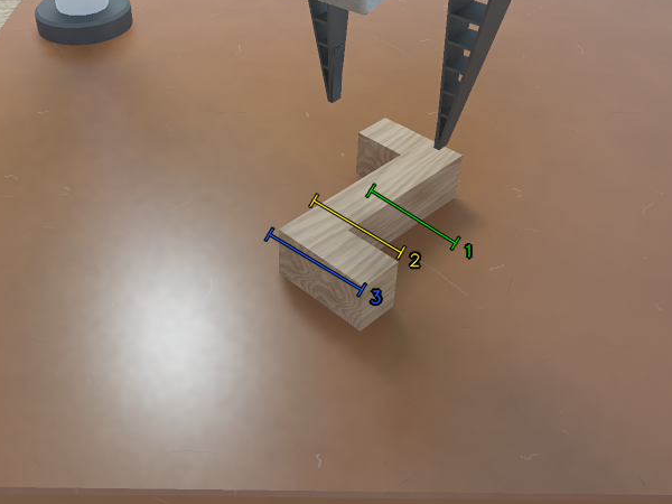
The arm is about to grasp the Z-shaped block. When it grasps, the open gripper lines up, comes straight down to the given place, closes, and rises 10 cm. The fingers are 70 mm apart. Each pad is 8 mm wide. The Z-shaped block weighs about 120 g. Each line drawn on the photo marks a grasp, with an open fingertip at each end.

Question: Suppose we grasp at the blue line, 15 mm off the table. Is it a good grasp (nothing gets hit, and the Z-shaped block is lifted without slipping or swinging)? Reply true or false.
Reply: false
